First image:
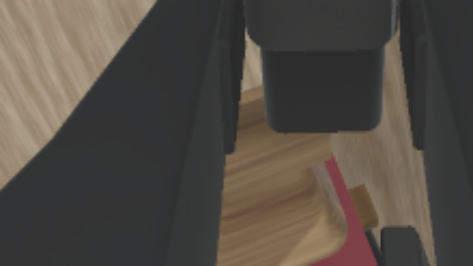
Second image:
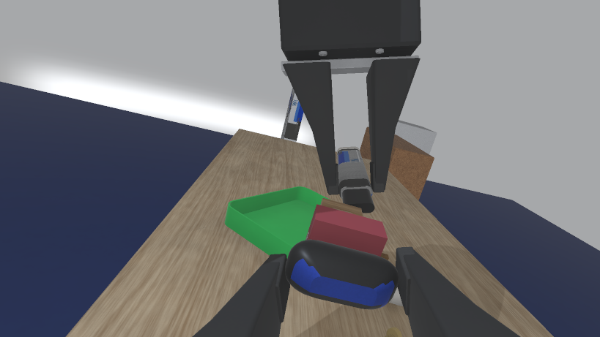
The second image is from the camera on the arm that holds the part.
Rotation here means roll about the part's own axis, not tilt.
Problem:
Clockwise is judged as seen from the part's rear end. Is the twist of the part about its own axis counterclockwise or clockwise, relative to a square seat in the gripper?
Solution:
clockwise
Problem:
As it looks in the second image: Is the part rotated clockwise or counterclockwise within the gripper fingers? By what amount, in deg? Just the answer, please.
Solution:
20° clockwise
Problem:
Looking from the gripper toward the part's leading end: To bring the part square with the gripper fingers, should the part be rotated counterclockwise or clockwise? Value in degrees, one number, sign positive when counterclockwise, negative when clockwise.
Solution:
20
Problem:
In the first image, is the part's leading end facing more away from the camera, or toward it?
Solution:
toward
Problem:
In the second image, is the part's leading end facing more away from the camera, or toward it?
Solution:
away
